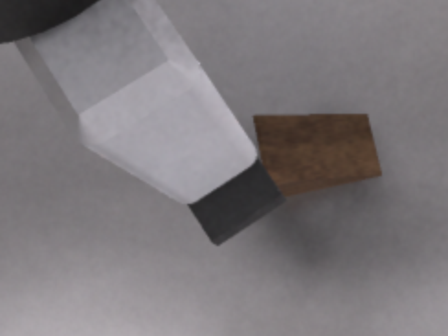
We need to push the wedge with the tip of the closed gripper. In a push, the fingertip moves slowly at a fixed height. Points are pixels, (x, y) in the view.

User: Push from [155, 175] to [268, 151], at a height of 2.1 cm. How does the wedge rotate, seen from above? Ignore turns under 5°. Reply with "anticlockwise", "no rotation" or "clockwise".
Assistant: no rotation

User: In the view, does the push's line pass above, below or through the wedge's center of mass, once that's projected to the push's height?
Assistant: Through it

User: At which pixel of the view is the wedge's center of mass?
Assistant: [307, 153]

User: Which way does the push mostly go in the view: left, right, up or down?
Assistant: right
